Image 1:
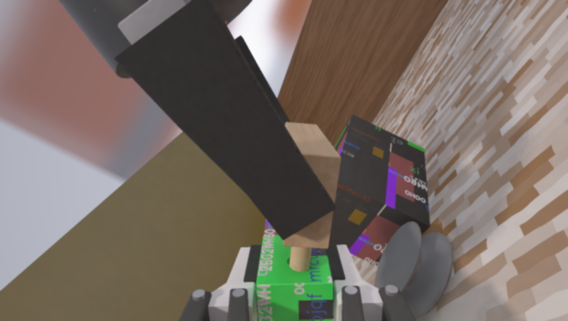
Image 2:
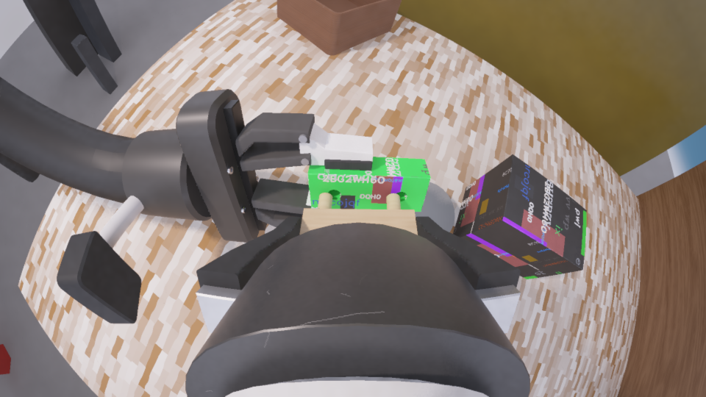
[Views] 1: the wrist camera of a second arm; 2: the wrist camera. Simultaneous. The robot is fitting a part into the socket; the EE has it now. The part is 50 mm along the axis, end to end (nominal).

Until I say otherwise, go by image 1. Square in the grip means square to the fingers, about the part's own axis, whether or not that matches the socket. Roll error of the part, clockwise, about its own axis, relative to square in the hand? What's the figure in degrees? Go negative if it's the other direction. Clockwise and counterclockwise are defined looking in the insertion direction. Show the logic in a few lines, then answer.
Across its leading end, its midline runs from (287, 240) to (304, 241)
Square in the fingers, that would run from (287, 240) to (304, 241)
So it's rolled about 0°
=> 0
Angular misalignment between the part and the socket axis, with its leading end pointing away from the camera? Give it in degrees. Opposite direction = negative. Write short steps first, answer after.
If it were straight, the part would be seen about 60° from end-on
It's seen about 60° from end-on
Its back end leans 60 - 60 = 0°
=> 0
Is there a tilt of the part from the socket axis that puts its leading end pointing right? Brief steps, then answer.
Leading end at (295, 240)
30 mm back along its center line: (302, 180)
If it were straight, that would be at (294, 179)
The difference has a component of 8.5 px right
At about 2.3 px/mm, that's 8.5 / 2.3 = 3.7 mm
Its back end leans asin(3.7 / 30) = 7° that way, so its leading end points left
=> No
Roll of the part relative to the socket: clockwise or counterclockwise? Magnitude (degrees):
Counterclockwise, 3°
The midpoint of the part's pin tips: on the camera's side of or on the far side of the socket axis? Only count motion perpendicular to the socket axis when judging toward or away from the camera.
Camera's side
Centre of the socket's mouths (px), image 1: (295, 237)
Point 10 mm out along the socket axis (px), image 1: (295, 218)
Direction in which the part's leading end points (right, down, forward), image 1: [-0.09, 0.95, 0.29]
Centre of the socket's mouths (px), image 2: (367, 195)
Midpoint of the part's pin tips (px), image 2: (359, 196)
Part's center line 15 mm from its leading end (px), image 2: (359, 217)
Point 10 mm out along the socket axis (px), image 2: (368, 207)
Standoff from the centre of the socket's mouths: 0.9 mm
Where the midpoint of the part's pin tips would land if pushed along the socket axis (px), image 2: (359, 195)
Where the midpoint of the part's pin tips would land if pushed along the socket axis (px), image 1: (295, 242)
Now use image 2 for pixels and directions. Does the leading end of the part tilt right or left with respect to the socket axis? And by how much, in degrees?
Right, 1°
